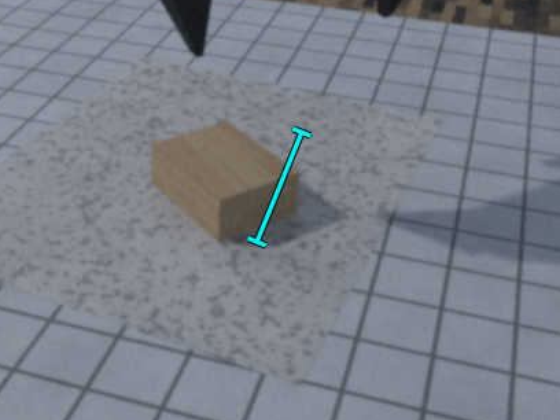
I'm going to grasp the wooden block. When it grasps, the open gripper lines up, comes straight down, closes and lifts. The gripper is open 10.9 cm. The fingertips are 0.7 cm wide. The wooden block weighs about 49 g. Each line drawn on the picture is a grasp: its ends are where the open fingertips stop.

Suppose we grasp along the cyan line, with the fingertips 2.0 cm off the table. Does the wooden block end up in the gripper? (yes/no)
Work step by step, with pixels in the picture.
Open fingertips: (256, 241) and (301, 132)
Way in: clear.
The fingers overlap it by 0.5 cm from their tips.
They meet a corner or a slope.
That's too steep for friction to hold.
Answer: no
